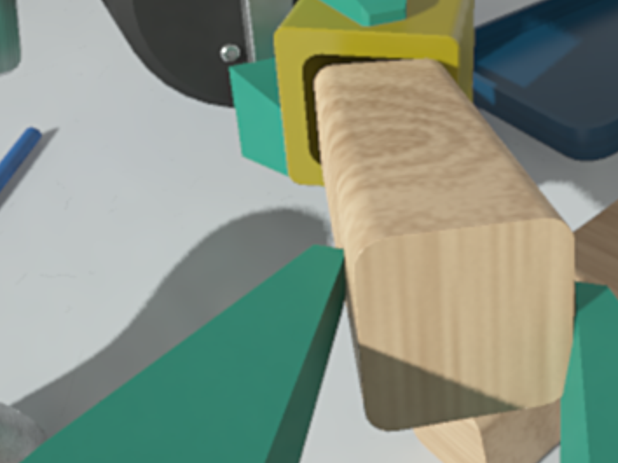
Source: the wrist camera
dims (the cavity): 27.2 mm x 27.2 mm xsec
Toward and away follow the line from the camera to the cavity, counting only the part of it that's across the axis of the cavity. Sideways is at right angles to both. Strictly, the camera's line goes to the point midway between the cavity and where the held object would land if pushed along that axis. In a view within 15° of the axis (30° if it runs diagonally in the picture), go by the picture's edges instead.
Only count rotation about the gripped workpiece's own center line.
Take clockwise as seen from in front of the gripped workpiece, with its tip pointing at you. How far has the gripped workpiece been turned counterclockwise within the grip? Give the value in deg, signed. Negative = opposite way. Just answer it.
-9
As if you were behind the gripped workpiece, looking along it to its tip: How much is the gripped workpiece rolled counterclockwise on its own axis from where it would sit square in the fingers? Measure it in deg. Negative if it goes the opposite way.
9
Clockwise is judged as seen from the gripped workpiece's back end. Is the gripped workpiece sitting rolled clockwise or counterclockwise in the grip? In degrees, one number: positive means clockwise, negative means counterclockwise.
-9
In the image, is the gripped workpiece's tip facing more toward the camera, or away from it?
Away
